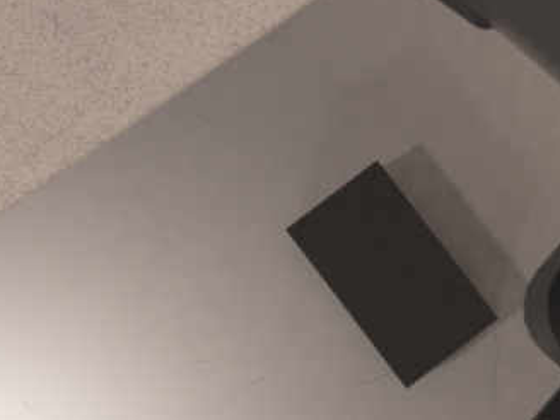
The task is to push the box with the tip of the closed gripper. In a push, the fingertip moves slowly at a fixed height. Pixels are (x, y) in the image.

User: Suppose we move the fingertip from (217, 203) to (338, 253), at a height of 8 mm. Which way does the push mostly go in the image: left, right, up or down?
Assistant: right

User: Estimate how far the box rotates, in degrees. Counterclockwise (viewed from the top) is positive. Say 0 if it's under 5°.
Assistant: 0
